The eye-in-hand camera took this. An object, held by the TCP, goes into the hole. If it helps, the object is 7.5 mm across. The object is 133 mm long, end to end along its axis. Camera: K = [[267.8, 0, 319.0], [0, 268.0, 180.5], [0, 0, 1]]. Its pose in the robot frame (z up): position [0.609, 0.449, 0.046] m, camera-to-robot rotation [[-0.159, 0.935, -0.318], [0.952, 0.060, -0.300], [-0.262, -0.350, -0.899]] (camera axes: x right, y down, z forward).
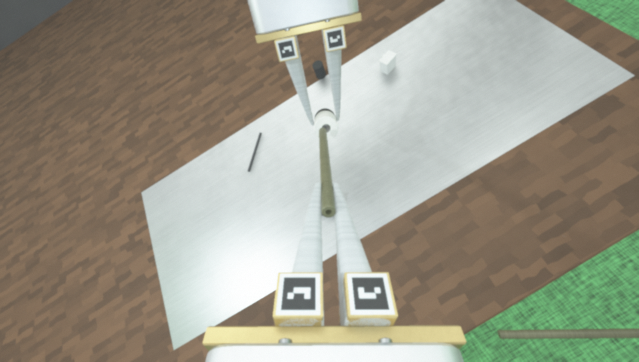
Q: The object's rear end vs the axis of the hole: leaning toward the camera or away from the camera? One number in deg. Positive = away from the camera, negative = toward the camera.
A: 3
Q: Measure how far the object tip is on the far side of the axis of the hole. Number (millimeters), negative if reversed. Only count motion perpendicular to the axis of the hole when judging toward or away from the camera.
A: 0.2
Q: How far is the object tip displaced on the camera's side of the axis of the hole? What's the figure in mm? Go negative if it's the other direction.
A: -0.2
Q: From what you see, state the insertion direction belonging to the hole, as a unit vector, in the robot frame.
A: [-0.70, -0.31, -0.65]
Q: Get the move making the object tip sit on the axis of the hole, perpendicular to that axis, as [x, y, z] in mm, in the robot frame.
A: [-1.1, 3.6, -0.6]
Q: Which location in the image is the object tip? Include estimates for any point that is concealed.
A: (322, 131)
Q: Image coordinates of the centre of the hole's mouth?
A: (326, 128)
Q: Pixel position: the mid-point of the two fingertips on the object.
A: (326, 185)
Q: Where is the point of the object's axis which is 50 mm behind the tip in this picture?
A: (324, 151)
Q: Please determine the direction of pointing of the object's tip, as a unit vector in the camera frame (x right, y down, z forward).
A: [-0.01, -0.48, 0.88]
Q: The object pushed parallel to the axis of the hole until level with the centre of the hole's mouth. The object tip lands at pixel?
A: (322, 129)
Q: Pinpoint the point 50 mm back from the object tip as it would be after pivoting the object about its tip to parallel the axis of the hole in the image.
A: (324, 148)
